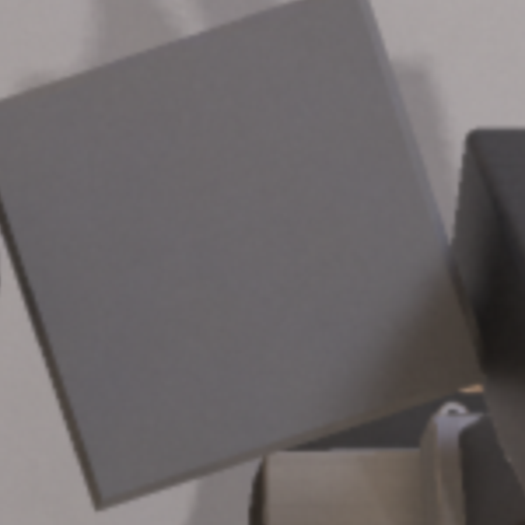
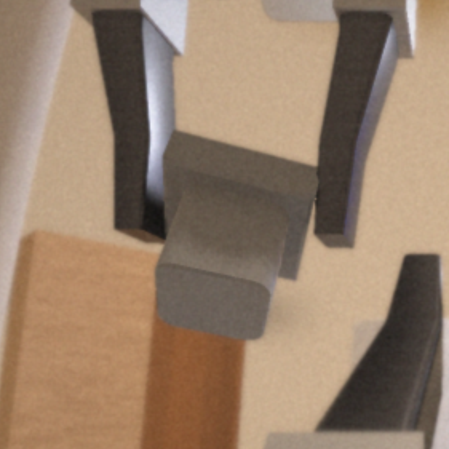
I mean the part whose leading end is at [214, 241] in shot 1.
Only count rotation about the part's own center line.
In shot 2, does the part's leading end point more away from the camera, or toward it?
toward
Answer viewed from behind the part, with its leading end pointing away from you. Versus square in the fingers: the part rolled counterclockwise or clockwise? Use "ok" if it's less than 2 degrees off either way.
counterclockwise
